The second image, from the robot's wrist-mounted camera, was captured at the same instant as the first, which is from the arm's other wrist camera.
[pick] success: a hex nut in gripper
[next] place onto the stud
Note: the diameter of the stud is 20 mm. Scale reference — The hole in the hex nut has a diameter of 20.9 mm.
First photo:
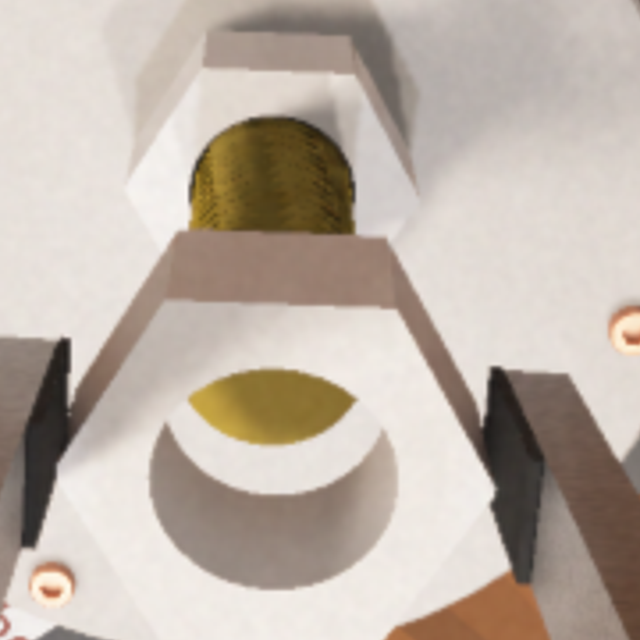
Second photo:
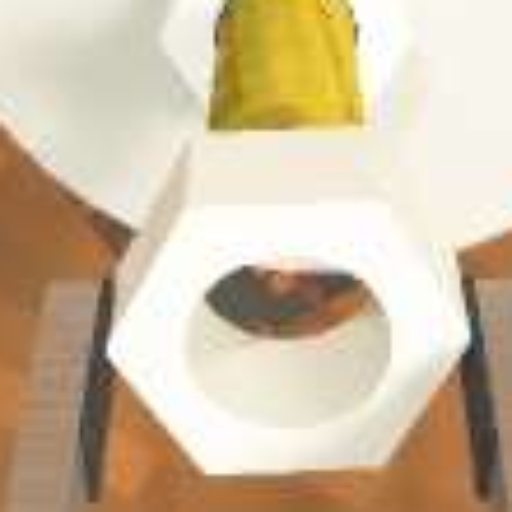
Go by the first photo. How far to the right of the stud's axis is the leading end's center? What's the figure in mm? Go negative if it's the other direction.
0
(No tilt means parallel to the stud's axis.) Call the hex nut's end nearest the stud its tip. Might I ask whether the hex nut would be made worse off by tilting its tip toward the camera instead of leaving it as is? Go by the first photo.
No
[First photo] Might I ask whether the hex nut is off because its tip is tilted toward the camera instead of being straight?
No
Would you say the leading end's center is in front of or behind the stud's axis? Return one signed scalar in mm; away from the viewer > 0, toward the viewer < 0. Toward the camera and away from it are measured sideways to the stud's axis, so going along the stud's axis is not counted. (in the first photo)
-4
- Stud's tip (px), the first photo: x=271, y=365
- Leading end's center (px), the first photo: x=275, y=394
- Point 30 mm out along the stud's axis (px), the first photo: x=271, y=524
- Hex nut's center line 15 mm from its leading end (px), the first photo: x=273, y=471
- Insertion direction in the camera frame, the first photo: [0.05, -0.40, 0.92]
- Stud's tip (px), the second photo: x=286, y=174
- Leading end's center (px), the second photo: x=286, y=260
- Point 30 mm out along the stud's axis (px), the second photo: x=286, y=301
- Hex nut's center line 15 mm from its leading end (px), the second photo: x=288, y=334
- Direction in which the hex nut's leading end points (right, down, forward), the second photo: [-0.01, -0.35, 0.94]
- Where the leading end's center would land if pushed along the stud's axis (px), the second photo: x=286, y=205
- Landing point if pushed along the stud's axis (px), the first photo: x=275, y=329
